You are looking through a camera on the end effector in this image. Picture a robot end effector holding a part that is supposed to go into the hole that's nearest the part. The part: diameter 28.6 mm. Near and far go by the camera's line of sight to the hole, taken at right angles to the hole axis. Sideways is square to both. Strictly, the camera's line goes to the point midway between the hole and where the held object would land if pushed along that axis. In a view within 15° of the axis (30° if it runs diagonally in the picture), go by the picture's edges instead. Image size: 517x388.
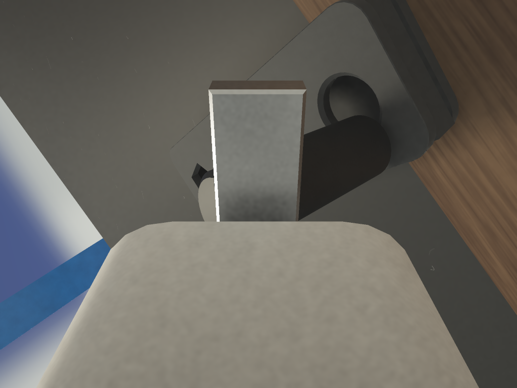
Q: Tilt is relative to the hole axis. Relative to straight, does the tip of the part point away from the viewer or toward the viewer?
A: away

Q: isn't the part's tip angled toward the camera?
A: no

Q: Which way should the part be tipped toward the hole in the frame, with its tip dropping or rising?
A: rising

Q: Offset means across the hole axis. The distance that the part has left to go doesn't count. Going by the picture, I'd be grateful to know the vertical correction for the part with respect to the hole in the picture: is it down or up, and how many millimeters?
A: Up, 17 mm

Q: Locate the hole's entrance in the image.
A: (347, 109)

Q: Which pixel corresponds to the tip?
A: (364, 146)

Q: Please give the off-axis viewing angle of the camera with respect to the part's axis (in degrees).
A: 37 degrees

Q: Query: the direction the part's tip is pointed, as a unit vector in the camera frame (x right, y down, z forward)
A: [0.73, -0.35, 0.59]

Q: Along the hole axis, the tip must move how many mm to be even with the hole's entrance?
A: 3 mm

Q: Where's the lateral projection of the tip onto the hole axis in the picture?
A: (343, 112)

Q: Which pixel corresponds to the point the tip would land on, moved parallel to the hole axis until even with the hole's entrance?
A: (367, 143)
